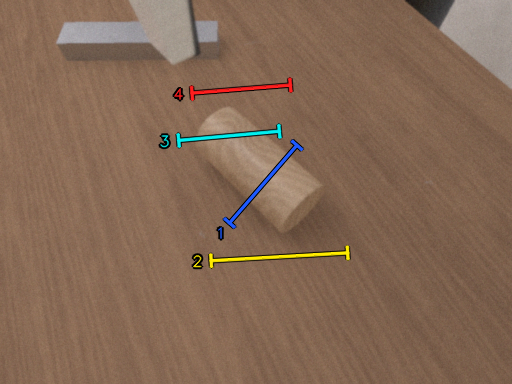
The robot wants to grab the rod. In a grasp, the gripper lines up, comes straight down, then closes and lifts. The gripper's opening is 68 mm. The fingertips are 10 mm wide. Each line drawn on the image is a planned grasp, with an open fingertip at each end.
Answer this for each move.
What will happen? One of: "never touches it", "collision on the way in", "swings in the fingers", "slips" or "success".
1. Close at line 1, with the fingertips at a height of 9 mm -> success
